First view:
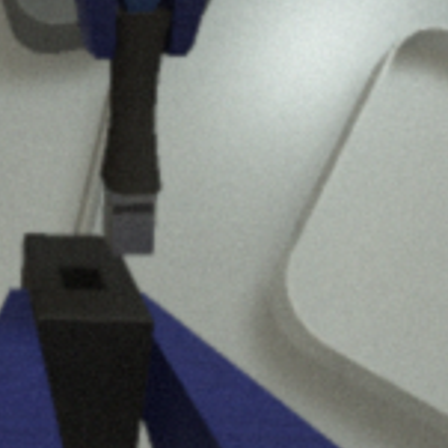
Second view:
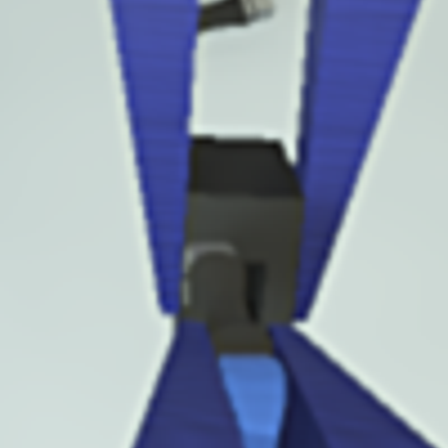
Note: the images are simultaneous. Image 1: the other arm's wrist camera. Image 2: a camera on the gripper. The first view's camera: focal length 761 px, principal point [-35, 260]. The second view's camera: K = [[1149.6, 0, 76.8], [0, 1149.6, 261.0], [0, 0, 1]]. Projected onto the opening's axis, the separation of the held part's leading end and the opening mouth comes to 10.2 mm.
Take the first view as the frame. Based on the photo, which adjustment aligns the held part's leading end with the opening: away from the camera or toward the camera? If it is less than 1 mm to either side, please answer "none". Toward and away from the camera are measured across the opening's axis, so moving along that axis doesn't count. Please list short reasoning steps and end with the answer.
The first view: tip at [126, 245], opening at [81, 276]
The second view: tip at [206, 274], opening at [239, 293]
Let g be the gap along the axis, d the offset away from the first view's camera, and s the offset to the right in the first view
s ≈ 8.5 mm
In the first view it looks 7.0 mm out along the axis: 0.92 g + 0.39 d - 0.01 s = 7.0
In the second view it looks -4.4 mm out along the axis: 0.37 g + 0.85 d - 0.38 s = -4.4
Solving: g = 10.2 mm, d = -5.8 mm
Answer: away

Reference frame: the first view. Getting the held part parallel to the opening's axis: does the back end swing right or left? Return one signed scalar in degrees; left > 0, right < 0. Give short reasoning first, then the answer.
Tip at [126, 245]
30 mm back along its center line: [132, 92]
If it were straight, that would be at [144, 93]
The difference has a component of 11.2 px left
At about 5.5 px/mm, that's 11.2 / 5.5 = 2.0 mm
Its back end leans asin(2.0 / 30) = 4° that way, so its tip points right
Answer: -4

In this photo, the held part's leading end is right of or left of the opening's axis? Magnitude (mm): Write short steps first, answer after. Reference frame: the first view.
Tip at [126, 245], opening at [81, 276]
Gap along the axis ≈ 10.2 mm
Pushed straight in, it lands at [121, 291]
Its miss has a component of 41.3 px right
Scale that way ≈ 4.84 px/mm
Offset = 41.3 / 4.84 = 8.5 mm
Answer: right, 8.5 mm

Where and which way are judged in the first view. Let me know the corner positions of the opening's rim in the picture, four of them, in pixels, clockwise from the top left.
[59, 264], [96, 265], [105, 288], [65, 287]

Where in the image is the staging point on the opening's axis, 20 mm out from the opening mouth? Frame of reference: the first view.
[89, 186]

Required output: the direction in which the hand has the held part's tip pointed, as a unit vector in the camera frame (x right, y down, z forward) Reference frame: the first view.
[0.04, 0.93, 0.37]

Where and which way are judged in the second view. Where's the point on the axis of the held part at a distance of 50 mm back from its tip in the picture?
[241, 401]

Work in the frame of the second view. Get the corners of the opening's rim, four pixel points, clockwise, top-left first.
[220, 262], [263, 265], [258, 324], [216, 322]

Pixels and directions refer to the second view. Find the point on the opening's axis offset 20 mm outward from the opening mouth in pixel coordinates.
[246, 334]

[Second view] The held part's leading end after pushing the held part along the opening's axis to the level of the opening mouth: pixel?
[204, 256]

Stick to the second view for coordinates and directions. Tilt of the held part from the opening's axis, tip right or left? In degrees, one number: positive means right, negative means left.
-4

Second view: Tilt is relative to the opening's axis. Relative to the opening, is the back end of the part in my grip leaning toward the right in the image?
Yes
